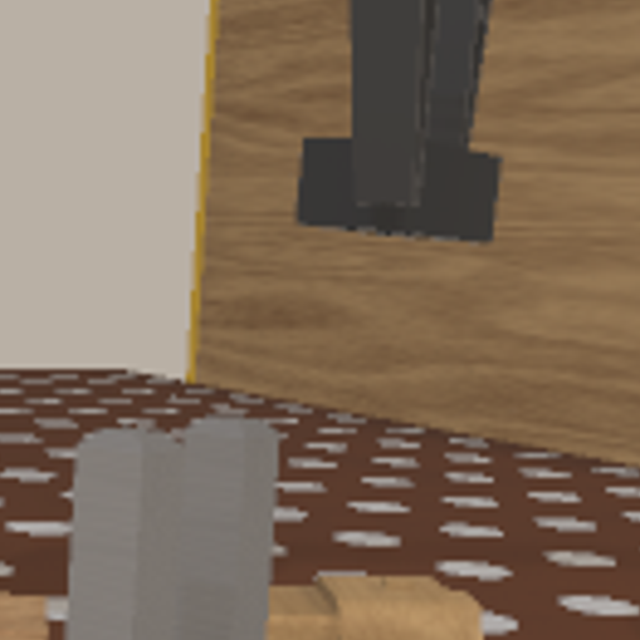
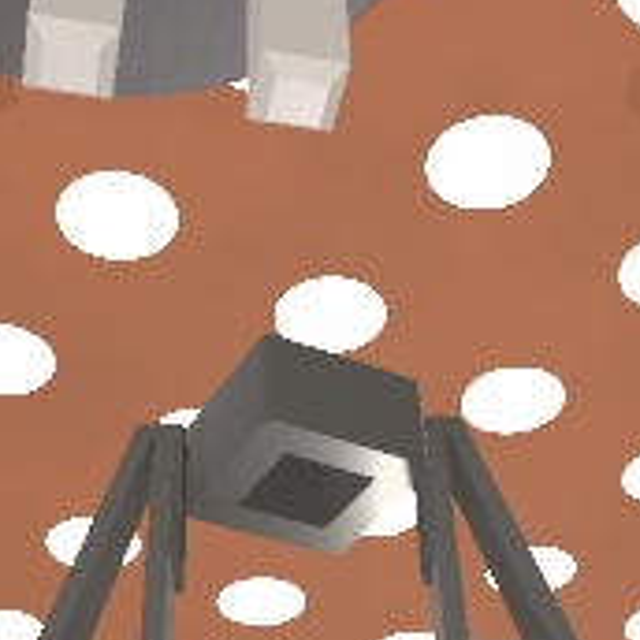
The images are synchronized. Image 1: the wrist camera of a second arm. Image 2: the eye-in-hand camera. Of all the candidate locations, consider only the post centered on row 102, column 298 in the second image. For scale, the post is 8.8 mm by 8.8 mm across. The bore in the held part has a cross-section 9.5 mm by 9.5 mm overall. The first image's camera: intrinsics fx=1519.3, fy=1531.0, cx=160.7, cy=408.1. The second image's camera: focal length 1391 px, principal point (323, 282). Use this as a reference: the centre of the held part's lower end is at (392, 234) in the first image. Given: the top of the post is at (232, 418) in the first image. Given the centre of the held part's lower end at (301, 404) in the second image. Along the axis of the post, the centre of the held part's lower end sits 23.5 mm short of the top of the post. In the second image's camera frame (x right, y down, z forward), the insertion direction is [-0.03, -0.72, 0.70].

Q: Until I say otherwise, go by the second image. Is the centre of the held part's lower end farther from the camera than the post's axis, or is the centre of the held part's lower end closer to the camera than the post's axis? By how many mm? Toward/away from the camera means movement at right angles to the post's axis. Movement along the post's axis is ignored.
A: farther, 18.2 mm
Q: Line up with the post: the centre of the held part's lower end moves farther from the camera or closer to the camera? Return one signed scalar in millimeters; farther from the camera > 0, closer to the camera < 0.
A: -18.2
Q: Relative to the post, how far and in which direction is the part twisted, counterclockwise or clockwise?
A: It's twisted 18° clockwise.
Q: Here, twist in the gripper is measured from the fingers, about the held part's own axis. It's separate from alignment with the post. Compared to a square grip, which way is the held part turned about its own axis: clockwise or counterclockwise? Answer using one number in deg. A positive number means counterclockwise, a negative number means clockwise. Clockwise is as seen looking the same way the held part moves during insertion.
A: -30
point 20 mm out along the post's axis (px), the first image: (243, 255)
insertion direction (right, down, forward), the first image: [-0.06, 0.99, 0.10]
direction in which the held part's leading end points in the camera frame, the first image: [-0.10, 0.99, 0.10]
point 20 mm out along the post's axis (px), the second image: (302, 243)
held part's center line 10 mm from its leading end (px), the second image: (305, 491)
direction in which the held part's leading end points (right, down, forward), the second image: [-0.05, -0.74, 0.67]
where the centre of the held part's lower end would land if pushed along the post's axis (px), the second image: (297, 235)
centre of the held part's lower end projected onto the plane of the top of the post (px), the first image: (377, 433)
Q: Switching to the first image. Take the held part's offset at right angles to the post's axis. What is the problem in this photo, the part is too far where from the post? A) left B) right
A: B
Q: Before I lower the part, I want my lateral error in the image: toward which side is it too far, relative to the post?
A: The right.
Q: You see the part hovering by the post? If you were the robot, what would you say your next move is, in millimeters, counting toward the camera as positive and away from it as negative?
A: -4.9 mm
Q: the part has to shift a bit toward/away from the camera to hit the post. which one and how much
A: away, 4.9 mm
